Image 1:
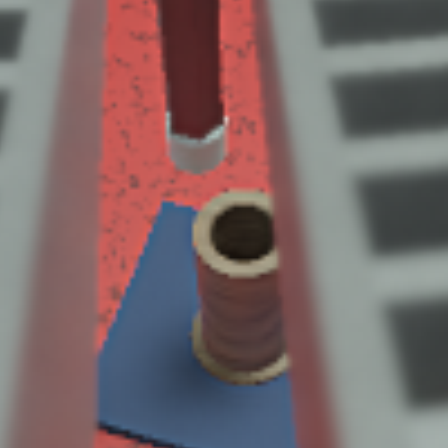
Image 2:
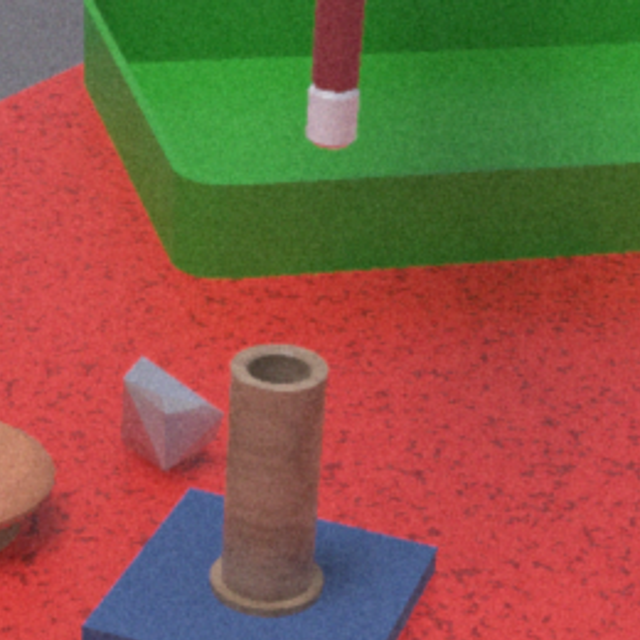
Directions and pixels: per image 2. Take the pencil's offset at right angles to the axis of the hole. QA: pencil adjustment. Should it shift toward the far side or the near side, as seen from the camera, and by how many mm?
Near side, 7.5 mm

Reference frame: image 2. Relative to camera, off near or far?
Far

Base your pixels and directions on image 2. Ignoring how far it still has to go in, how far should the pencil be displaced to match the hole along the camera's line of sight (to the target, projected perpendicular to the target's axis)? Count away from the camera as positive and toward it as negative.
-7.5 mm

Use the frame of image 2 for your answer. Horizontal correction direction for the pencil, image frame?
left

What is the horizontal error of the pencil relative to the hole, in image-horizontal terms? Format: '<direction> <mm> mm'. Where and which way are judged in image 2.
right 6.1 mm

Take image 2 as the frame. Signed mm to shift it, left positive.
6.1 mm
